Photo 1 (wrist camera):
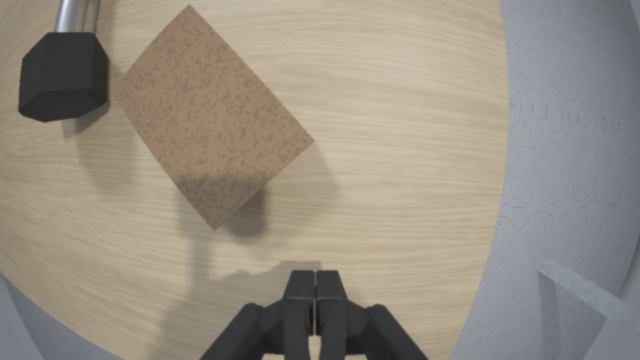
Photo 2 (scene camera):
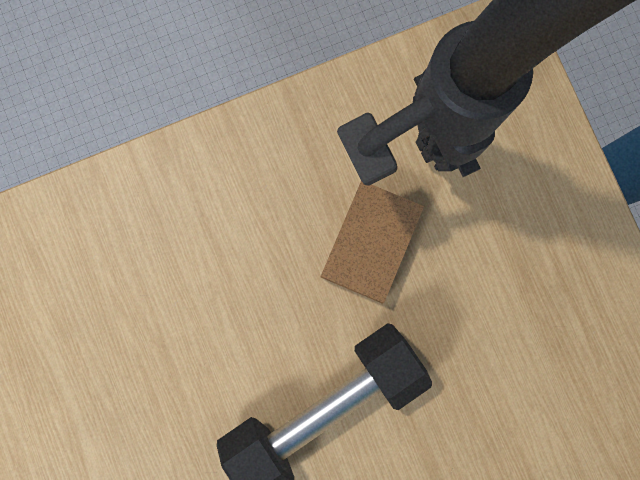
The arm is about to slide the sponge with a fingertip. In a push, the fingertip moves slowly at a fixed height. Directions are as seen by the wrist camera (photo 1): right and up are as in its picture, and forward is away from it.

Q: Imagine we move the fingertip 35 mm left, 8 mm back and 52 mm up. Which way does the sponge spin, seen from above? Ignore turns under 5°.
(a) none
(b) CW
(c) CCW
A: a
